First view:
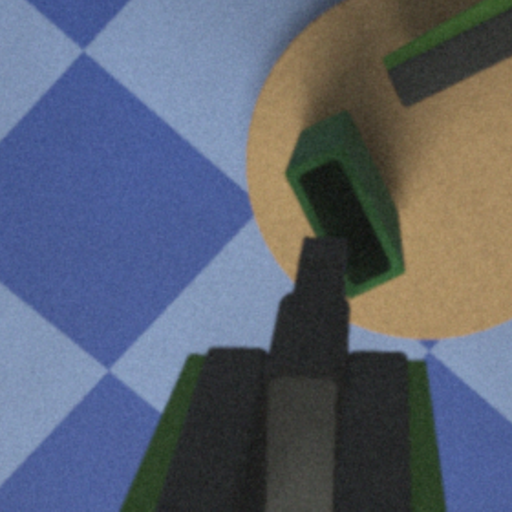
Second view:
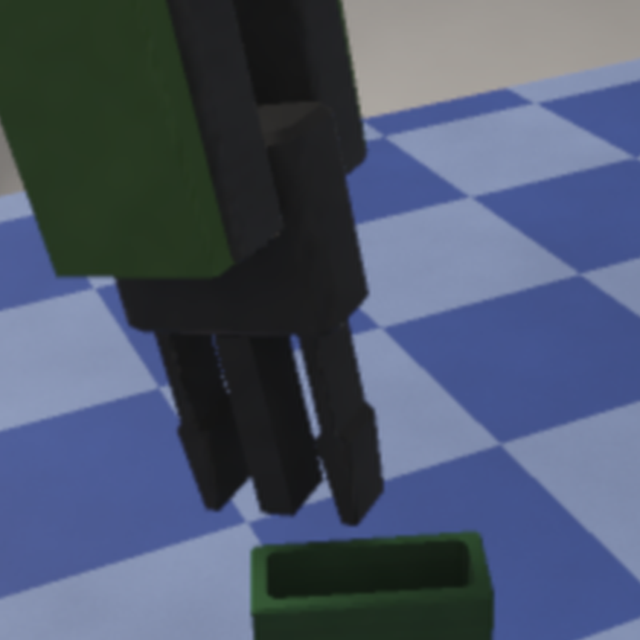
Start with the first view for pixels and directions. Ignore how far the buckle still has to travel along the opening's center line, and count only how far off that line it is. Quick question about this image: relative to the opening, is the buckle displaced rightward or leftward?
It's displaced leftward.
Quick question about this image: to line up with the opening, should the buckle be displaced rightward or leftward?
It should be displaced rightward.
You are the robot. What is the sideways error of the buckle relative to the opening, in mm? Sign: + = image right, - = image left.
-2.5 mm
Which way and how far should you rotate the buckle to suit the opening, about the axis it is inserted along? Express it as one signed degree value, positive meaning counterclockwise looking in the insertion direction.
+28.3°
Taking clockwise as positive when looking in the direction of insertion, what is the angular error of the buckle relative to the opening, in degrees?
28.3°
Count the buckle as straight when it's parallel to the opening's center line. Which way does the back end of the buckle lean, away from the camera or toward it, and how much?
Away from the camera, 9.9 degrees.
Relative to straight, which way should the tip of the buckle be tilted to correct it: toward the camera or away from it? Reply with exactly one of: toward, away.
away
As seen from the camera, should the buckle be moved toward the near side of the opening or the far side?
near
